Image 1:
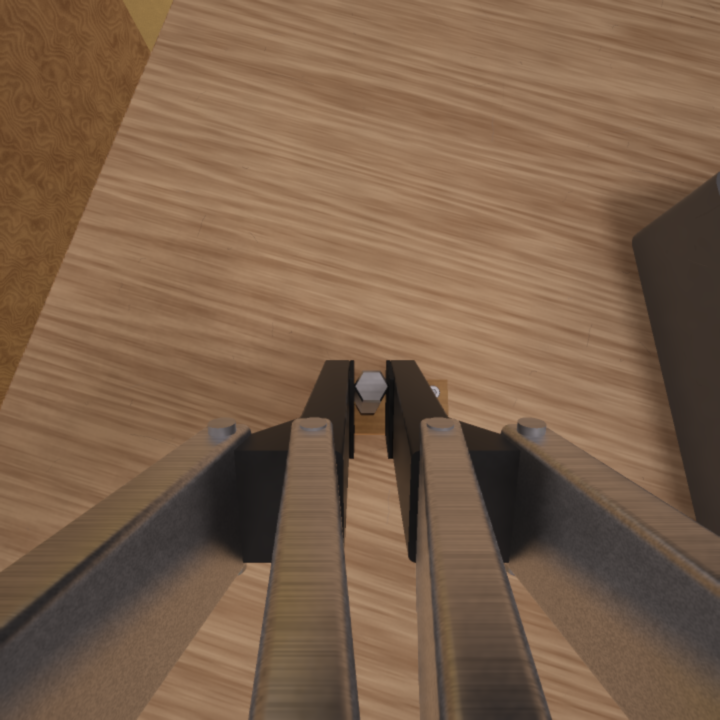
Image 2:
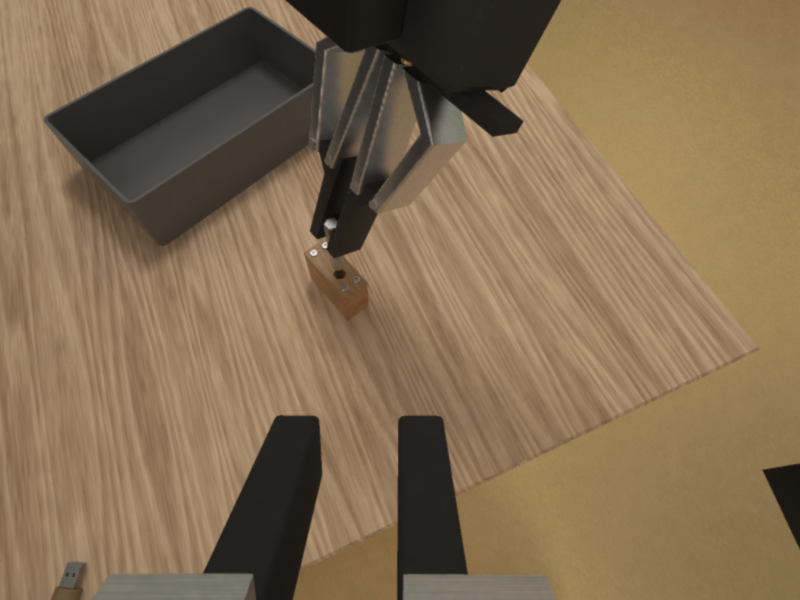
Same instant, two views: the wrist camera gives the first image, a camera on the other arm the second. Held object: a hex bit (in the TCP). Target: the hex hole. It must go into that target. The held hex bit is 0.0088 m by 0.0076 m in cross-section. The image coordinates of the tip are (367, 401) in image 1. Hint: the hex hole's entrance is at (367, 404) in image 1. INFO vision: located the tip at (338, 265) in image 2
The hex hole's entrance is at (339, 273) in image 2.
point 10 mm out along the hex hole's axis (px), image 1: (367, 402)
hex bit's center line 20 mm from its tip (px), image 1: (369, 396)
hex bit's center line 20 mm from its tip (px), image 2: (335, 248)
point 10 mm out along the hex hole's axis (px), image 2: (338, 266)
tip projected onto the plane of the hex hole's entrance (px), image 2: (339, 273)
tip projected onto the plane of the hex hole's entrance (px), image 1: (367, 404)
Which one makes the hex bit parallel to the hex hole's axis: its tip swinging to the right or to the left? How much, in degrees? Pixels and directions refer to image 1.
0 degrees
